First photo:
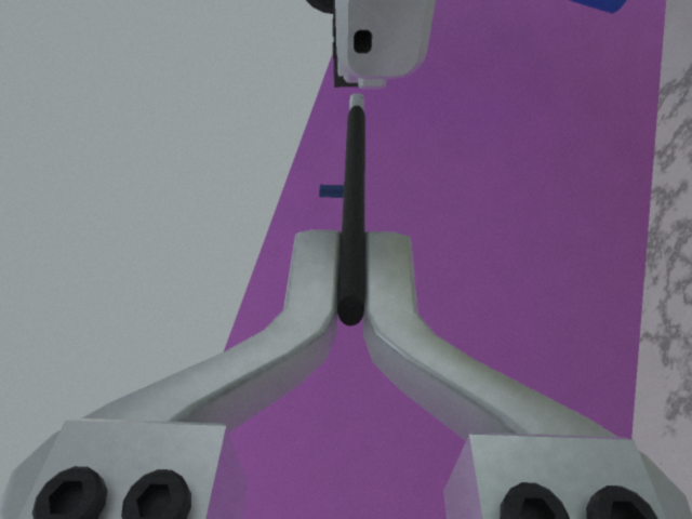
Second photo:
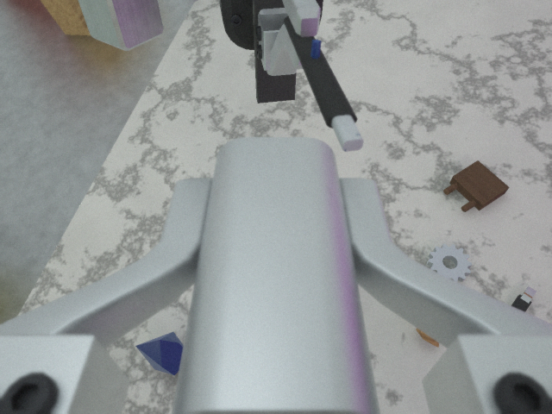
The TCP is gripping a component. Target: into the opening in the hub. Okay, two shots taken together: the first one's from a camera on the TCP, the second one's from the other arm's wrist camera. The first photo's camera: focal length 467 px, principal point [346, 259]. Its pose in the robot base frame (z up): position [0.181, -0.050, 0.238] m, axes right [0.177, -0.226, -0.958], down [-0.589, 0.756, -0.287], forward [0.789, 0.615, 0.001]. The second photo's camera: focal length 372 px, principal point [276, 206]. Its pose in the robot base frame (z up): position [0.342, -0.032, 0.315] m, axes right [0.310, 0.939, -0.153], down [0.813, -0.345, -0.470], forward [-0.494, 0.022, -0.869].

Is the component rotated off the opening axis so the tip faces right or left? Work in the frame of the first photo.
Right
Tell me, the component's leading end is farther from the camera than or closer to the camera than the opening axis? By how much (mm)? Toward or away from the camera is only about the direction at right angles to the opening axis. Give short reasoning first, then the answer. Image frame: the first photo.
The first photo: tip at [356, 102], opening at [362, 41]
The second photo: tip at [353, 145], opening at [286, 151]
Let g be the gap along the axis, d the offset away from the first photo's camera, and s the offset to the right in the first photo
s ≈ -2.4 mm
In the first photo it looks 13.4 mm out along the axis: 0.51 g + 0.86 d + 0.02 s = 13.4
In the second photo it looks 0.9 mm out along the axis: 0.61 g - 0.12 d - 0.78 s = 0.9
Solving: g = 1.3 mm, d = 14.8 mm
Answer: 14.8 mm farther
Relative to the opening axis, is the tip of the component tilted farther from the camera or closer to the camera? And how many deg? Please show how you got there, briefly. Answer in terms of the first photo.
If it were straight, the component would be seen about 37° from end-on
It's seen about 27° from end-on
Its tail end leans 37 - 27 = 10° closer to the camera, so its tip points farther from the camera
Answer: 10° farther
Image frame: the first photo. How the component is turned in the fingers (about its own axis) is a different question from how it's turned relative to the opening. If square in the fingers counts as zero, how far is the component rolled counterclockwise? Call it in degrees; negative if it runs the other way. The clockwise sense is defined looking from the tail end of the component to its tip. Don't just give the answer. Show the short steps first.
Across its tip, its midline runs from [350, 102] to [363, 102]
Square in the fingers, that would run from [350, 102] to [363, 102]
So it's rolled about 0°
Answer: 0
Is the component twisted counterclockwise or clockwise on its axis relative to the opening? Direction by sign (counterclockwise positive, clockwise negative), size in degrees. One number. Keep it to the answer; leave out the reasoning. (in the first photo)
0
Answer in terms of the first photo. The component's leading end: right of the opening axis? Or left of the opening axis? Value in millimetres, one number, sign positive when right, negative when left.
-2.4
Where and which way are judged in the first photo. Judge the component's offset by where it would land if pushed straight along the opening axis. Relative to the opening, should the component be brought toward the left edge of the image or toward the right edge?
It should be brought toward the right edge.
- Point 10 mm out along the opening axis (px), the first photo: [365, 68]
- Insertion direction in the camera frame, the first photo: [-0.03, -0.82, 0.57]
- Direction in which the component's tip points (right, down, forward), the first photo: [0.03, -0.71, 0.70]
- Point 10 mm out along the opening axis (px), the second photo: [285, 126]
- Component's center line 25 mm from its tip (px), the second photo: [324, 85]
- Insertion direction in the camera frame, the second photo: [0.00, 0.72, -0.69]
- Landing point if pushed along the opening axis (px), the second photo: [353, 148]
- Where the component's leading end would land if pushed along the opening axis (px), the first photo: [356, 99]
